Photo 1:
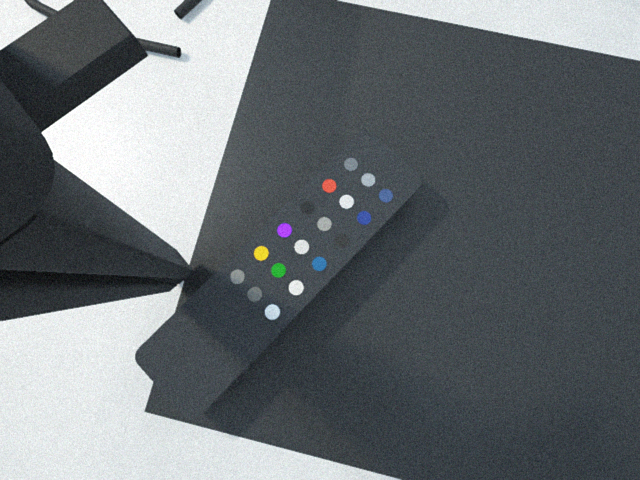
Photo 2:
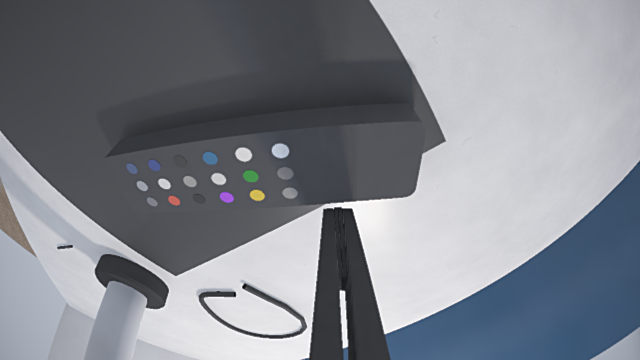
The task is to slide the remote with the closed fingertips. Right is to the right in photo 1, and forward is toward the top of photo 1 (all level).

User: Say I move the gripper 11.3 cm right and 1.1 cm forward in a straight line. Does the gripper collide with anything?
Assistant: Yes
